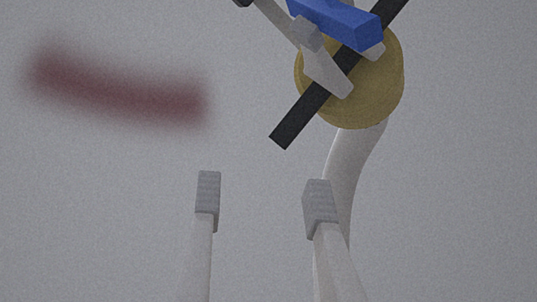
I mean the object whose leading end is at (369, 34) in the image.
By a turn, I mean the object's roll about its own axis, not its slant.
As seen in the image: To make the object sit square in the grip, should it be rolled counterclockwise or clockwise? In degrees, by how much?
24° counterclockwise
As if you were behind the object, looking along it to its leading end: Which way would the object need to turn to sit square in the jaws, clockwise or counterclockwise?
Clockwise
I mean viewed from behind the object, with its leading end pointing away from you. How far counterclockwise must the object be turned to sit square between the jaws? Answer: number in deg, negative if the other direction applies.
-24
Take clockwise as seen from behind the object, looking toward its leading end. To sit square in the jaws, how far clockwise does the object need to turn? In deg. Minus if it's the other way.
24
